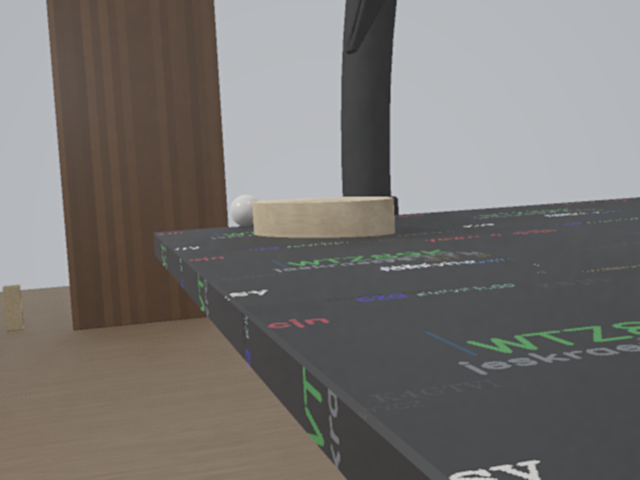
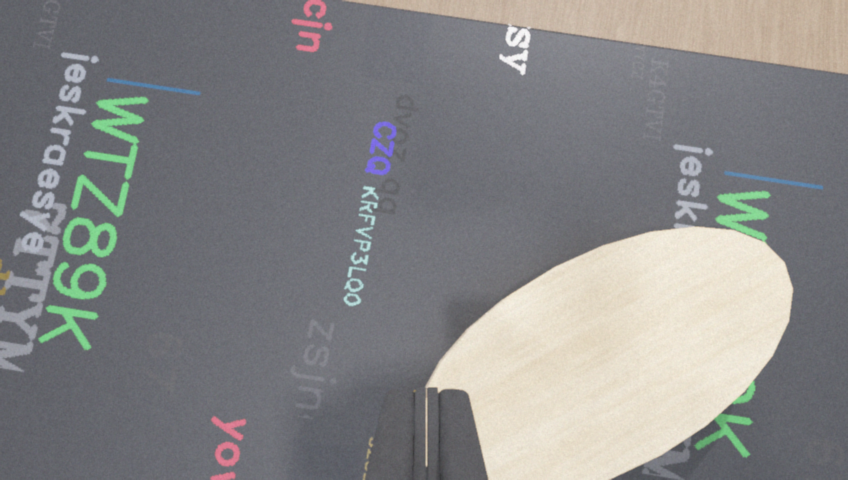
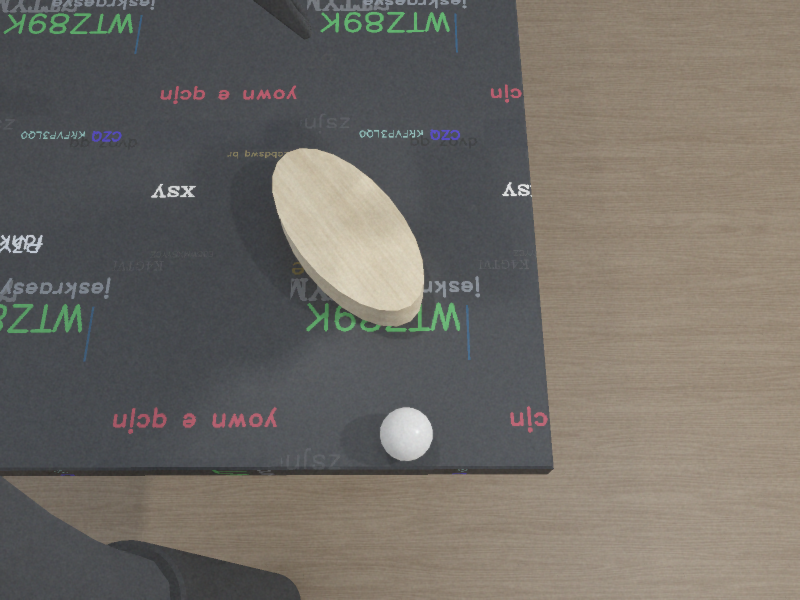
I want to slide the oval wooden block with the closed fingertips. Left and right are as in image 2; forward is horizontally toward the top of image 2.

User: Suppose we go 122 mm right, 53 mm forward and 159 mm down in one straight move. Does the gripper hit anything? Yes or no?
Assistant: Yes
